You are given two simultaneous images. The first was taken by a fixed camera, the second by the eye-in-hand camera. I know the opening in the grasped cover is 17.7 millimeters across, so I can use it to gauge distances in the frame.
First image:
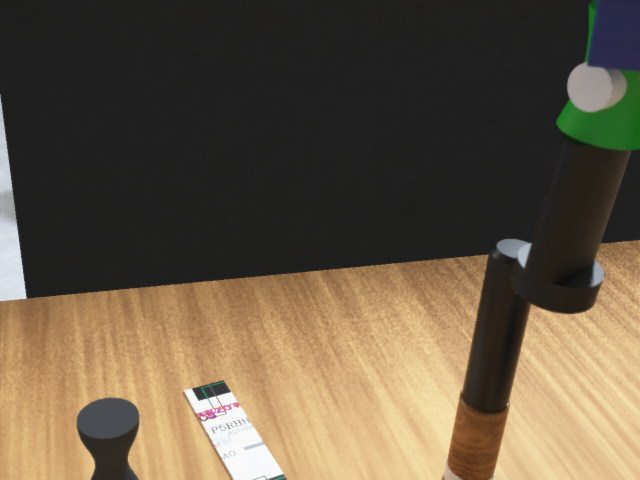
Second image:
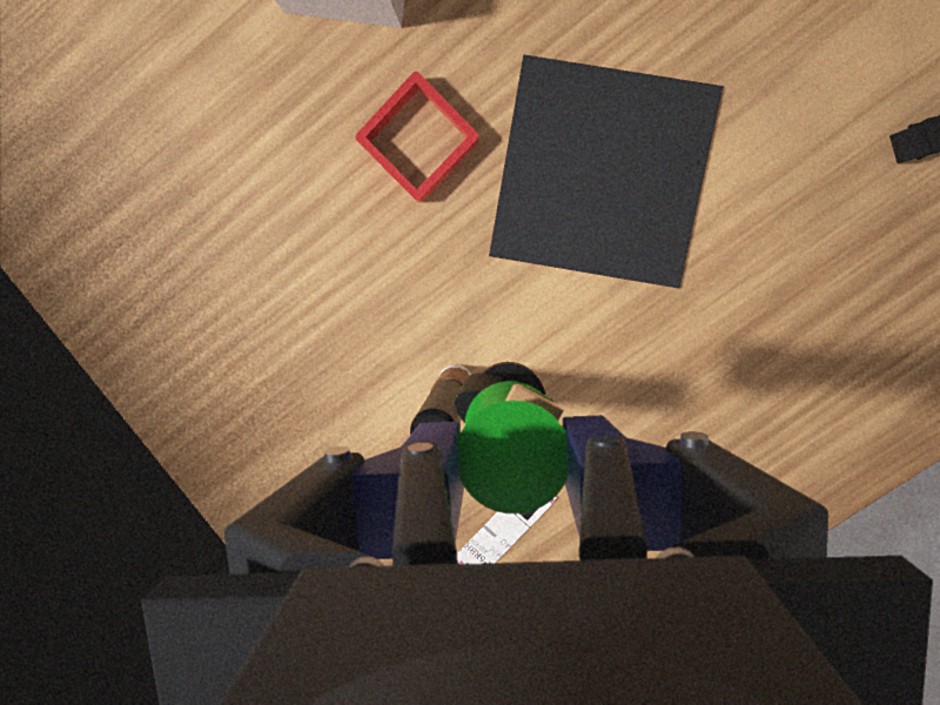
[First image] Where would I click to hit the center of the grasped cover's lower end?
[552, 289]
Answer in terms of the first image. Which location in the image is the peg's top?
[516, 248]
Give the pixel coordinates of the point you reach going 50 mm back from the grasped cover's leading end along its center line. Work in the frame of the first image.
[600, 135]
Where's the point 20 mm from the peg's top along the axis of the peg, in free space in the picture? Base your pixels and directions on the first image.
[528, 194]
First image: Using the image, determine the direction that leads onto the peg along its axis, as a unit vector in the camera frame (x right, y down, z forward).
[-0.07, 0.87, 0.48]
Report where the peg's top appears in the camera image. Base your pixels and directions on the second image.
[432, 432]
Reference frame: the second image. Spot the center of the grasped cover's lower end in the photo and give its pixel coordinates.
[508, 397]
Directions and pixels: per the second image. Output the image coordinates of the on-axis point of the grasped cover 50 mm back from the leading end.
[510, 425]
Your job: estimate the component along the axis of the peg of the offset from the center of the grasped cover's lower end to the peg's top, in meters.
0.0032 m
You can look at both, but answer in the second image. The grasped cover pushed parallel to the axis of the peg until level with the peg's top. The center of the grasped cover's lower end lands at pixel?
[508, 395]
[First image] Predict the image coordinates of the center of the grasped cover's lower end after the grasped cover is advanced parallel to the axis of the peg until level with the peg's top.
[550, 298]
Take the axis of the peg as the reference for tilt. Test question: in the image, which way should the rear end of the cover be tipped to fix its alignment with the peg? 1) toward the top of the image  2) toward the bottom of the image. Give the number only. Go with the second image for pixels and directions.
2
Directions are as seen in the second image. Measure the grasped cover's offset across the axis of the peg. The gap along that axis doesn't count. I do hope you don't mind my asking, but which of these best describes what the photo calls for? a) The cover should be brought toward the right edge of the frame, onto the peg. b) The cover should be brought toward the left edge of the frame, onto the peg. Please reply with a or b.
b
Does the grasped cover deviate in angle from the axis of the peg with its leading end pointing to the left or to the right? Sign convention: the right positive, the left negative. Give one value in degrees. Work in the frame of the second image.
0
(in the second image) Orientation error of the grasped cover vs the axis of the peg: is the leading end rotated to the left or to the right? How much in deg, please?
0°
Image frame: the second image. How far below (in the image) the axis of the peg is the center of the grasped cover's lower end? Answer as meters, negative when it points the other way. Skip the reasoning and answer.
-0.0140
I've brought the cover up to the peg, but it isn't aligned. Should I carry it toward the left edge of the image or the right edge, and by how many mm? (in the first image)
The left edge, 13.3 mm
